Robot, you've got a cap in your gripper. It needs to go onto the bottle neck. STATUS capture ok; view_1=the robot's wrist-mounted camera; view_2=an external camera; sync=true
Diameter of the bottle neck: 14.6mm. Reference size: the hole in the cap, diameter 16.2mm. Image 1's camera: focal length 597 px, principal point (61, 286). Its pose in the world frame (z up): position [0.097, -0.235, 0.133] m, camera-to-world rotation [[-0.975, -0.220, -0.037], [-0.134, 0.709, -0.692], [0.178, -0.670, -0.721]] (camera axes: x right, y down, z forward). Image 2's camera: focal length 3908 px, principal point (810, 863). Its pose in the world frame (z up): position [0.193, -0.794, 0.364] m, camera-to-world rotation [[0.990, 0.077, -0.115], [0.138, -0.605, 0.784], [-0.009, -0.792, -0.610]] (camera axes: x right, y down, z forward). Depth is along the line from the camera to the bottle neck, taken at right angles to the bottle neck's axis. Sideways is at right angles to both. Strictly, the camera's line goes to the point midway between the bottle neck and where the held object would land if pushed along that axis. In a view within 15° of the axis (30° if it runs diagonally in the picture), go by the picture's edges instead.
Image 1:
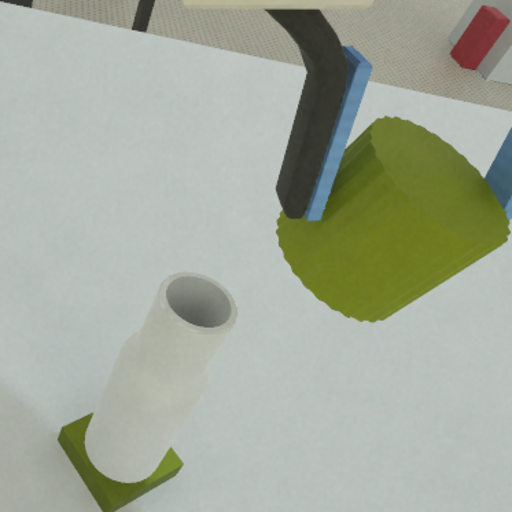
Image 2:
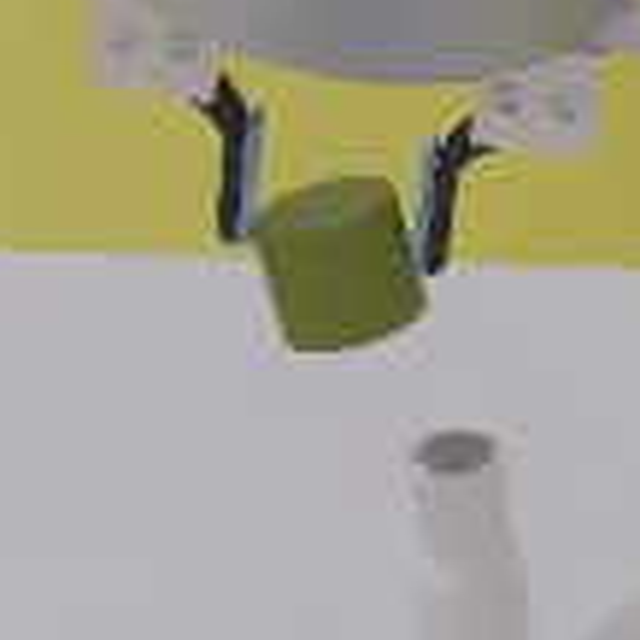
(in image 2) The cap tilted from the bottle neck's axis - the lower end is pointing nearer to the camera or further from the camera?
nearer
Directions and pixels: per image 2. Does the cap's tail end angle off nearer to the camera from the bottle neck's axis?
no
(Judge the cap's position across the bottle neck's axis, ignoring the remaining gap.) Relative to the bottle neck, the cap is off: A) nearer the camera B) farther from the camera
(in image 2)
B
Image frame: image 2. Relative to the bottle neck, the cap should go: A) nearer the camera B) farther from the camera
A
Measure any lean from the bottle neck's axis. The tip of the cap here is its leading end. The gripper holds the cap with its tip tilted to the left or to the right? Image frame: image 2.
The tip is tilted to the right.
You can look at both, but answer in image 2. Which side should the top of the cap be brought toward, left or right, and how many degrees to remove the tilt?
Right, 11°
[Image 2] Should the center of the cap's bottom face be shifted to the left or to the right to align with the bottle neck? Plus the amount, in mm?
right, 13.0 mm
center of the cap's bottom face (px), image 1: (336, 259)
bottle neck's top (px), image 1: (198, 300)
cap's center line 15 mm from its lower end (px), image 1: (419, 193)
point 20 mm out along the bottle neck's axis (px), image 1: (243, 215)
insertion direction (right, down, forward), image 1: [-0.18, 0.67, 0.72]
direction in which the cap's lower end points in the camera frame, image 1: [-0.38, 0.54, 0.76]
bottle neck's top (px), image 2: (456, 451)
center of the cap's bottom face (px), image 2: (356, 320)
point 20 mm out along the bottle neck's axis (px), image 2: (447, 333)
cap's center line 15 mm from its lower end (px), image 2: (327, 226)
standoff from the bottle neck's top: 18.9 mm
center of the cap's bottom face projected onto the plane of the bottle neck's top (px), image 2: (366, 431)
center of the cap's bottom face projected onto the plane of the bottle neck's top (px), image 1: (280, 336)
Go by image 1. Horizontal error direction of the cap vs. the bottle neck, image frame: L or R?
R
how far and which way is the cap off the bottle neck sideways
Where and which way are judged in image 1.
14.9 mm right
